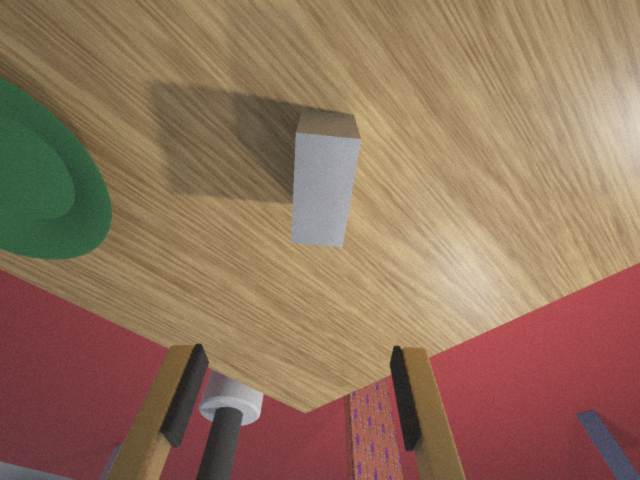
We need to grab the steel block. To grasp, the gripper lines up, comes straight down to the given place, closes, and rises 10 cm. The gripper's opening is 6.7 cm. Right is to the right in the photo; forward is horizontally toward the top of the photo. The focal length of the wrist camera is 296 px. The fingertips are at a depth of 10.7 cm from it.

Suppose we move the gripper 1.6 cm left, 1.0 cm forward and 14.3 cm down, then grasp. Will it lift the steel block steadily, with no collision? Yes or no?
No

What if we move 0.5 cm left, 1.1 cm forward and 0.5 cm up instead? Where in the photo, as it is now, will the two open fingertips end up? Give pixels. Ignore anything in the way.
(179, 347) and (383, 349)
